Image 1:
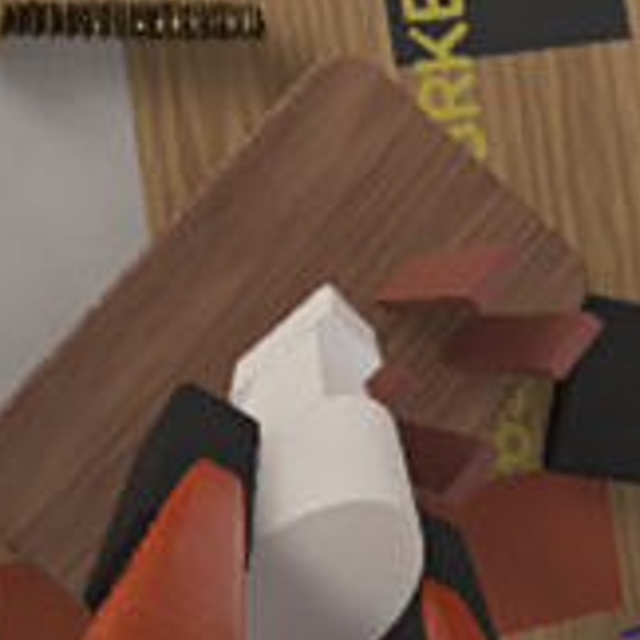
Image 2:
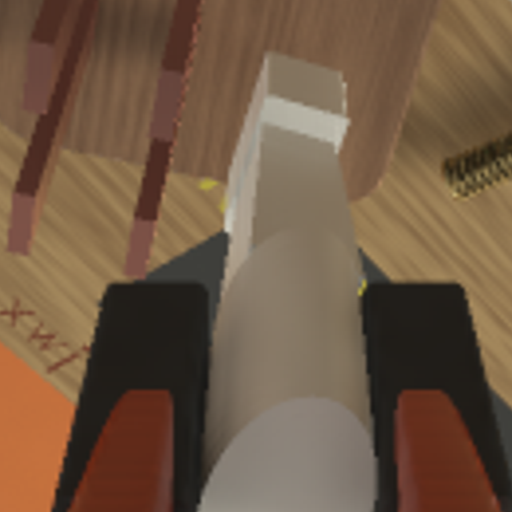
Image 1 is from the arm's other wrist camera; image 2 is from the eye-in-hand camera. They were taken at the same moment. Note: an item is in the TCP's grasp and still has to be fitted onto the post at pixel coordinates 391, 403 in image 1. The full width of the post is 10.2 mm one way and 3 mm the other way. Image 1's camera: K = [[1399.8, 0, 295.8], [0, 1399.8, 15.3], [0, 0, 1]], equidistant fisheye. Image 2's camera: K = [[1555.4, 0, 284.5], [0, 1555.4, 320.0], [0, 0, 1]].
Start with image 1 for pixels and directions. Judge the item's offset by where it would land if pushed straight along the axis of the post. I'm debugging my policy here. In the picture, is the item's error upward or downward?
Upward
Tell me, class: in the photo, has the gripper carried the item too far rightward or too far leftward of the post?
It has carried it too far leftward.
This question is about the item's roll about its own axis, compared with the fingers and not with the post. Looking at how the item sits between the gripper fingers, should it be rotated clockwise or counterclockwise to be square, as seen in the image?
Counterclockwise
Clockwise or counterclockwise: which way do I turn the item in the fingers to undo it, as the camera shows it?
counterclockwise
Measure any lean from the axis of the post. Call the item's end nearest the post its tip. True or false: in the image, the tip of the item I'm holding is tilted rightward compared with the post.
True
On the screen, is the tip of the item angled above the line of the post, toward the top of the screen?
Yes
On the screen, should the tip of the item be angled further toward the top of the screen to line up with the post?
No
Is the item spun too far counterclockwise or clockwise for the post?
Clockwise
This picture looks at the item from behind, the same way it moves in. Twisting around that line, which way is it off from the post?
Clockwise.
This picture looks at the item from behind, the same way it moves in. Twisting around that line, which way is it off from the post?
Clockwise.
